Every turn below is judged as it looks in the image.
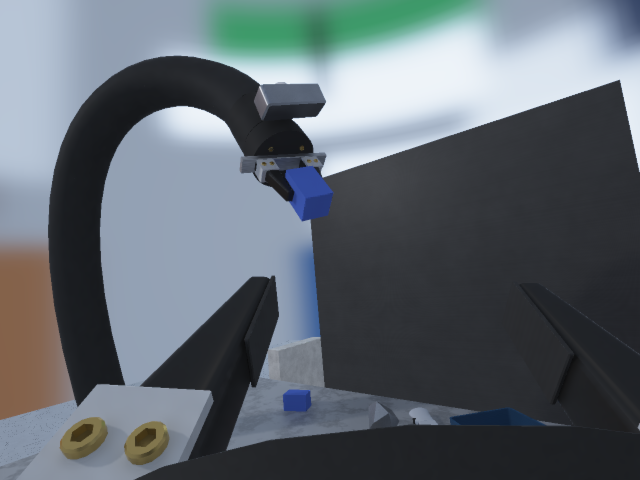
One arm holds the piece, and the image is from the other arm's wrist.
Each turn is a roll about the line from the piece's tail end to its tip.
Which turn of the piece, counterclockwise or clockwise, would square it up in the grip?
clockwise
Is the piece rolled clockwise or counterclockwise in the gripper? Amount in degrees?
counterclockwise, 5°
